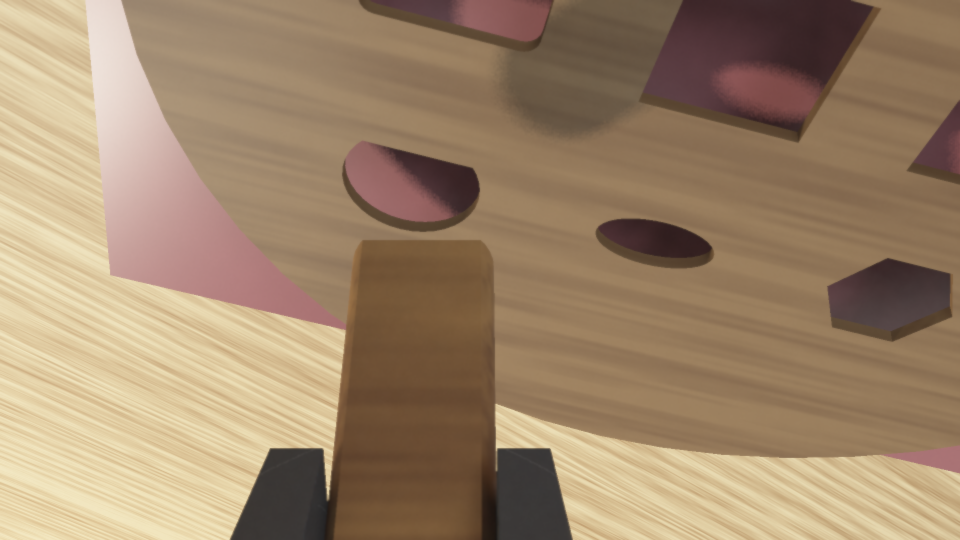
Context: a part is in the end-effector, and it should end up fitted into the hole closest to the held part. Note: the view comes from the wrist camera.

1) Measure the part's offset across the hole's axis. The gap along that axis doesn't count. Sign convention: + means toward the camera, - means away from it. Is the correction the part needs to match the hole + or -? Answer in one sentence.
The correction is -.
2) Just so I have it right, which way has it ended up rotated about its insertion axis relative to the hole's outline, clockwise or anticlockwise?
Anticlockwise
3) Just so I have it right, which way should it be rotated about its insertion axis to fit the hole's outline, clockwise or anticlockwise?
Clockwise
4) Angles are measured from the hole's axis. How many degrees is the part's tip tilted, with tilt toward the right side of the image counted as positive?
-7°
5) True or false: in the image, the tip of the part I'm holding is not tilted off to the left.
False
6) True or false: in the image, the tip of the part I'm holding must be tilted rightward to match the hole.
True
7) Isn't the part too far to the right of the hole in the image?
Yes
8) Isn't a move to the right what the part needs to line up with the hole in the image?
No
